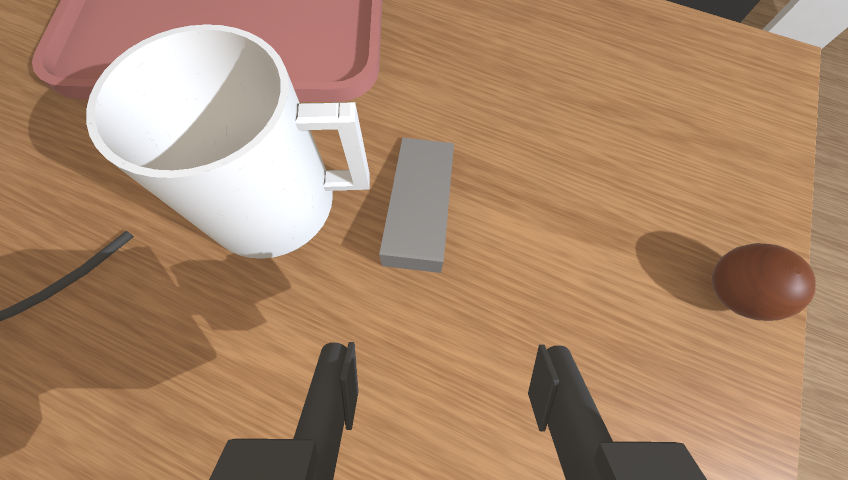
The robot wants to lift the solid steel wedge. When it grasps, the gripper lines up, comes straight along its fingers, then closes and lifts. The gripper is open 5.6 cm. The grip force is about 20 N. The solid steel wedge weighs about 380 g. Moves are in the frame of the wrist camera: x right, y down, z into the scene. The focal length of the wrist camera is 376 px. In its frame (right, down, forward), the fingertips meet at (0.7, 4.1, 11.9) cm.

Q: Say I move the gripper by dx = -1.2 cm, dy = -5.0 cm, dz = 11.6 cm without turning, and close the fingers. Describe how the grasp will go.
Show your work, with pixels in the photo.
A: Open fingertips: (371, 224) and (460, 226)
Their height above the table: 1.6 cm
Way in: clear.
The fingers overlap it by 2.2 cm from their tips.
Width at the pads: 3.9 cm
Once gripped, the pads press on it about 5° from head-on.
Weight: about 380 g
Center of mass: (418, 213)
The pads can hold that.
Answer: It's held firmly, and lifts cleanly.

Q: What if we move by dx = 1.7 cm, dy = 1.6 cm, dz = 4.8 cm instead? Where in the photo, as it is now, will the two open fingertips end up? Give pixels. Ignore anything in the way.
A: (414, 366) and (539, 368)

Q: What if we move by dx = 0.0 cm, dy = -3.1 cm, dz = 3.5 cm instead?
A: (372, 261) and (508, 264)

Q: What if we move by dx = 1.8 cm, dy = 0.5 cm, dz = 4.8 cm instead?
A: (415, 342) and (541, 344)

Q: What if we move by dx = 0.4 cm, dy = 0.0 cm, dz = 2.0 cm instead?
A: (377, 348) and (527, 350)

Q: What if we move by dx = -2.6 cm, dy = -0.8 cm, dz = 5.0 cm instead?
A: (319, 311) and (443, 313)

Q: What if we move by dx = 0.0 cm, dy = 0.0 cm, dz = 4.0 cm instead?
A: (373, 335) and (505, 337)
